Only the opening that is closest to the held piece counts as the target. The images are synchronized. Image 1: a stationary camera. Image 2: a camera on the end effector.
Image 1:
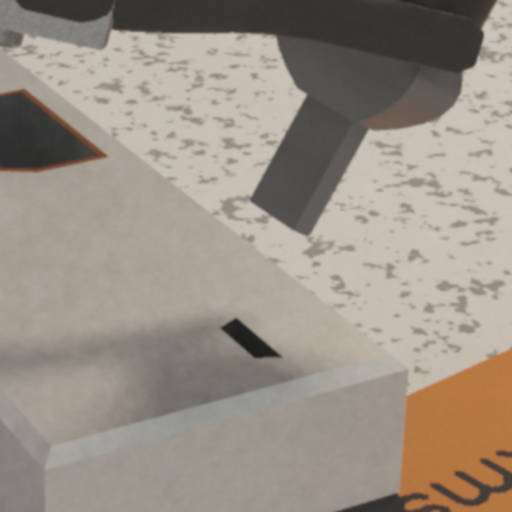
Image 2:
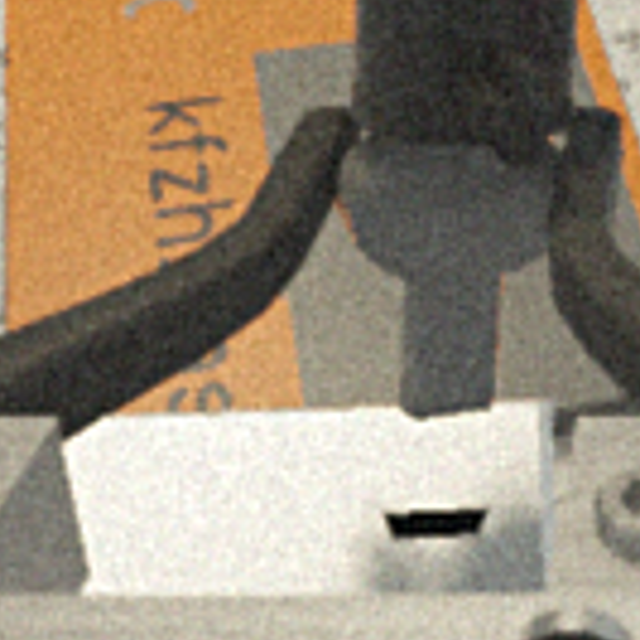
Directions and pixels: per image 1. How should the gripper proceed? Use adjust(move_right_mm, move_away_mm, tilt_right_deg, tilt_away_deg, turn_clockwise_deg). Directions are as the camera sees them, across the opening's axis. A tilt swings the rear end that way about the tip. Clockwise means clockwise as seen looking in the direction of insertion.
adjust(-2.4, -0.4, -26, -17, 14)
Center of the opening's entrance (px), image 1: (248, 339)
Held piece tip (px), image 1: (275, 217)
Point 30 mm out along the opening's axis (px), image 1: (256, 74)
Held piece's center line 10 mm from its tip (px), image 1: (323, 131)
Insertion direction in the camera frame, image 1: [0.03, 0.88, 0.48]
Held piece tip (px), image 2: (451, 411)
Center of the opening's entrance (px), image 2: (436, 523)
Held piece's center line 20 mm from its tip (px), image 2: (460, 183)
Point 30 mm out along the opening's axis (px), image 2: (445, 325)
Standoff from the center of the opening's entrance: 14.3 mm
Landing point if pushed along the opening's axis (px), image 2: (446, 498)
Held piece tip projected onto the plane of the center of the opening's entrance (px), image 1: (271, 338)
